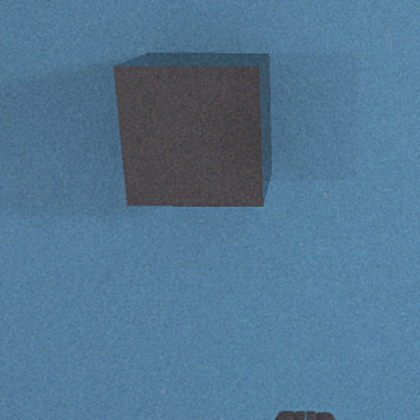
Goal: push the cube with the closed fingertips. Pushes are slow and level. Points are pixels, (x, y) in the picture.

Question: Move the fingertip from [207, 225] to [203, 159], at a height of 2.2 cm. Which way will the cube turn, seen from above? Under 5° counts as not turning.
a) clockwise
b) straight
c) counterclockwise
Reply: b
